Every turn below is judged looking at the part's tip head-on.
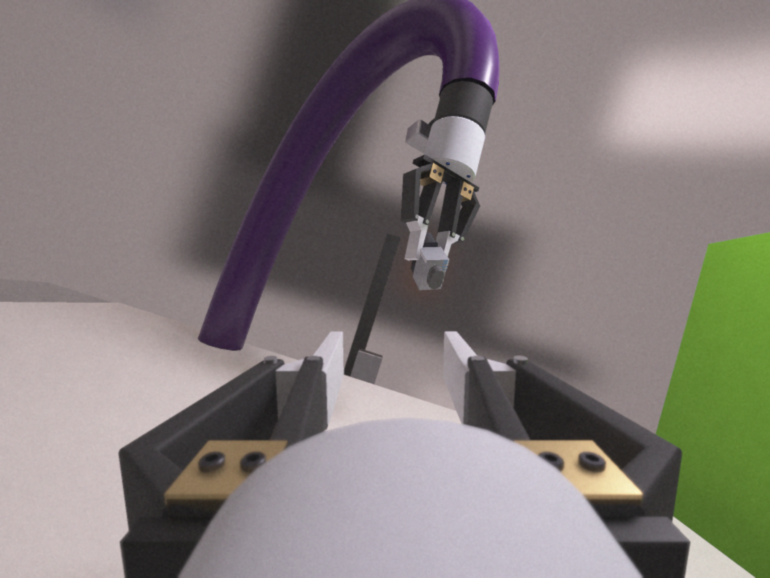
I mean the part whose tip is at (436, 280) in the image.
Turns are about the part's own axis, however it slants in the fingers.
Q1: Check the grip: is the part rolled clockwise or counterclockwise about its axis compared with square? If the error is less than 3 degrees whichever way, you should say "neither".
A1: Counterclockwise
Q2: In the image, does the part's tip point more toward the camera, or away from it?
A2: Toward
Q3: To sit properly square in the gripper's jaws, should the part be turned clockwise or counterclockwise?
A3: Clockwise
